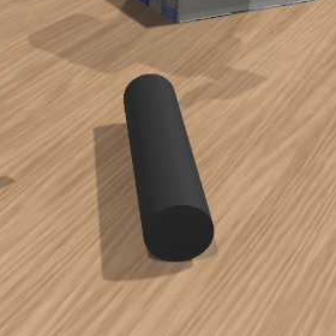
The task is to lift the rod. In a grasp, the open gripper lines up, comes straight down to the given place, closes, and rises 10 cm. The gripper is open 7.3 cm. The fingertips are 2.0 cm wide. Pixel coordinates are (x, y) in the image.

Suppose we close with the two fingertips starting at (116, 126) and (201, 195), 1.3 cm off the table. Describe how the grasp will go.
A finger hits the rod on the way in.
